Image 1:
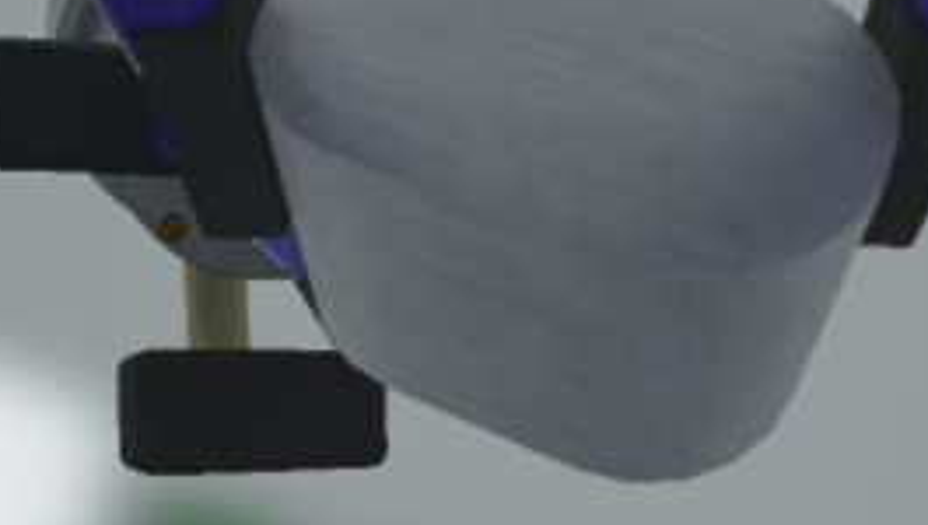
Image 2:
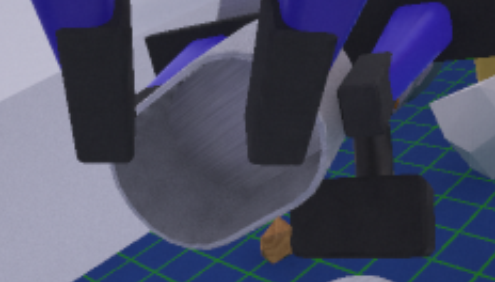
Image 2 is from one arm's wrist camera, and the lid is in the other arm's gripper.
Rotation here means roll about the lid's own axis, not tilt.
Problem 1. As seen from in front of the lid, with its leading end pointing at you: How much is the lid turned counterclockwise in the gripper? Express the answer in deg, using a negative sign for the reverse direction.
25
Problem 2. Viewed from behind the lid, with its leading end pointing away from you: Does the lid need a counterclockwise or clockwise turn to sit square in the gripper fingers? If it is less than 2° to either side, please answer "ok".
counterclockwise
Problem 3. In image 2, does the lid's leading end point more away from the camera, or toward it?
toward
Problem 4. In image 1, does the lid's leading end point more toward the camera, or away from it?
away
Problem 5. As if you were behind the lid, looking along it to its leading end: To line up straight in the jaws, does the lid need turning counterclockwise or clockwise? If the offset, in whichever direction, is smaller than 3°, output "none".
counterclockwise
